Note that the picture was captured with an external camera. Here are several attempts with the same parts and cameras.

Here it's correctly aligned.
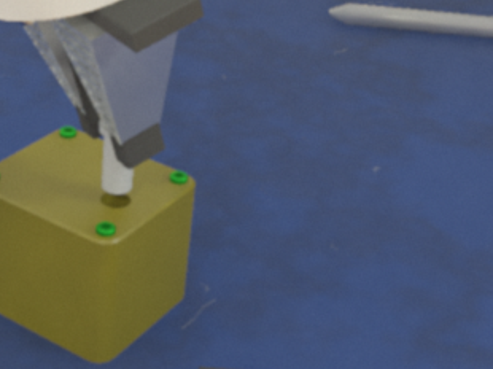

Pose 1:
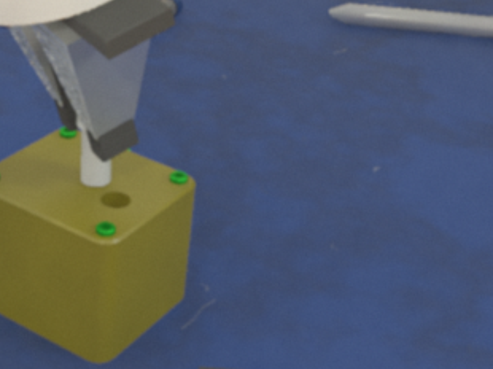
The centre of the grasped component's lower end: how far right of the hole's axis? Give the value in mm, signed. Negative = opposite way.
-6.4

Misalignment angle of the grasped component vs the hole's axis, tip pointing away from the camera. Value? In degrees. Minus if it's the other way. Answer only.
-2

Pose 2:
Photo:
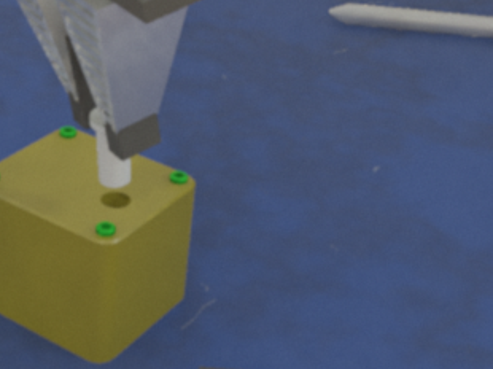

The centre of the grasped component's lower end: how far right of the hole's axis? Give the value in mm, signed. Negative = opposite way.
-0.6

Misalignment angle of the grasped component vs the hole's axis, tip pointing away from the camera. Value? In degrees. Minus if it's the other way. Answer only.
5

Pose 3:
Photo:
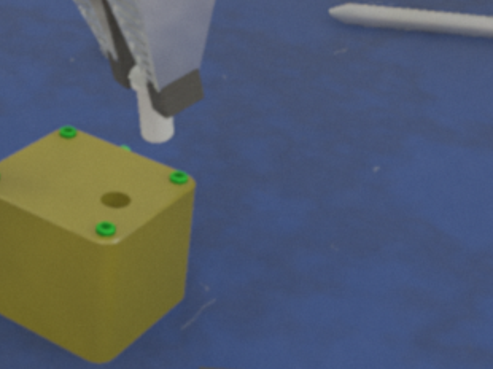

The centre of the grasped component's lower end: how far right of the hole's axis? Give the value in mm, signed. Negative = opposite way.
10.7

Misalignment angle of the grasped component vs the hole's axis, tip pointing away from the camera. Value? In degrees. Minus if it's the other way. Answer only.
14

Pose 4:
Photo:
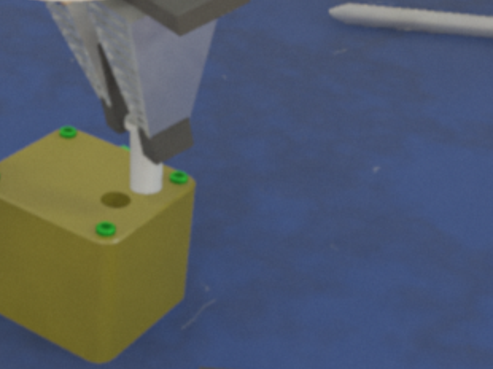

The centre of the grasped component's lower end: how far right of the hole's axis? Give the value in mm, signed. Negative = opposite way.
8.5

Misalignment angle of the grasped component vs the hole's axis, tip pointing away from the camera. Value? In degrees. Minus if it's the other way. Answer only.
-5

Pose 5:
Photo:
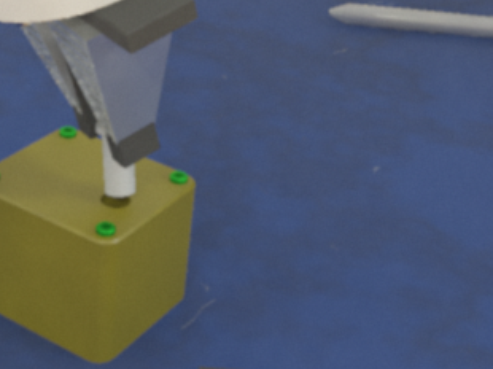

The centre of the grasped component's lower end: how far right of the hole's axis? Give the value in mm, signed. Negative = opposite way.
1.2

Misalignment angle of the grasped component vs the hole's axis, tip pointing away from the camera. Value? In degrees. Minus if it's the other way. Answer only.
-12

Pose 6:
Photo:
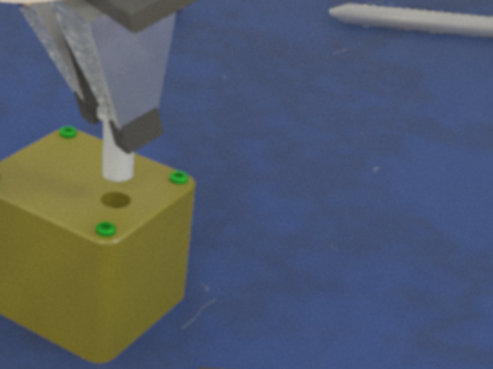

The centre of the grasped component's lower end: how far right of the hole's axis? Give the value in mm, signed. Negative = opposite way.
0.1

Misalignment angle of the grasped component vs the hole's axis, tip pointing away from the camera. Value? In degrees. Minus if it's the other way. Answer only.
-4
